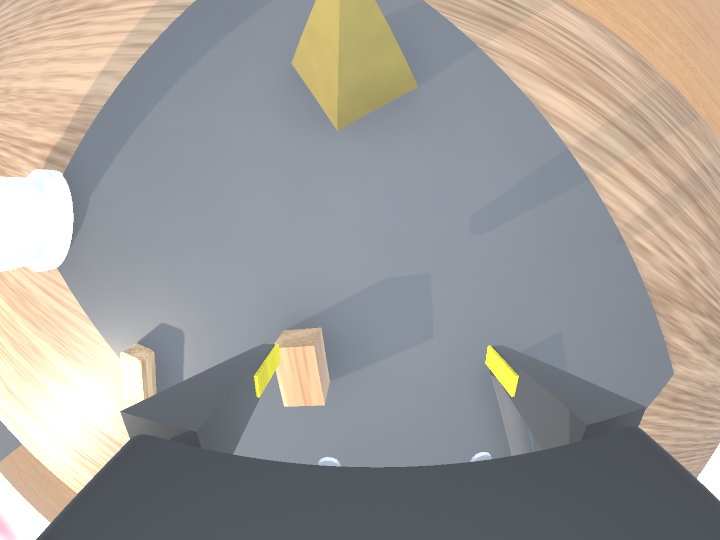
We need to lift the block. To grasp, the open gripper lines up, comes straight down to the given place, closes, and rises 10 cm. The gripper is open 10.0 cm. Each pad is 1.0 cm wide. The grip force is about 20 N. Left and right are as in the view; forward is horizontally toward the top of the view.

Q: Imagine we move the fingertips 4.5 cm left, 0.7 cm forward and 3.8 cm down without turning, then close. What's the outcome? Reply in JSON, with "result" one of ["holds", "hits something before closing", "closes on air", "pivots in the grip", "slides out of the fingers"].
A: {"result": "closes on air"}

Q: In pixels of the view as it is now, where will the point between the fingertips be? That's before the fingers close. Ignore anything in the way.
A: (303, 316)

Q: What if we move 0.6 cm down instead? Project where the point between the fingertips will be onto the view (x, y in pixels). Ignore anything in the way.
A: (384, 351)

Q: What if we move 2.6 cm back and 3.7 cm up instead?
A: (387, 452)

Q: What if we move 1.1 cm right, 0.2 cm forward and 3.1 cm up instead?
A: (418, 385)
